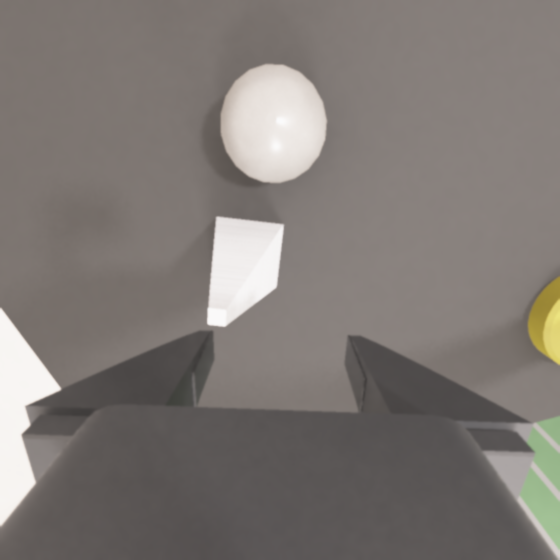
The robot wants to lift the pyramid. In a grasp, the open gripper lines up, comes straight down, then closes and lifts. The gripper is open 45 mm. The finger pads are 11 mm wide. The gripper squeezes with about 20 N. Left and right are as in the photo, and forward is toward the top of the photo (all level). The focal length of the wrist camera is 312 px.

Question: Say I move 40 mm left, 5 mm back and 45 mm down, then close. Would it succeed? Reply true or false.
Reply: true
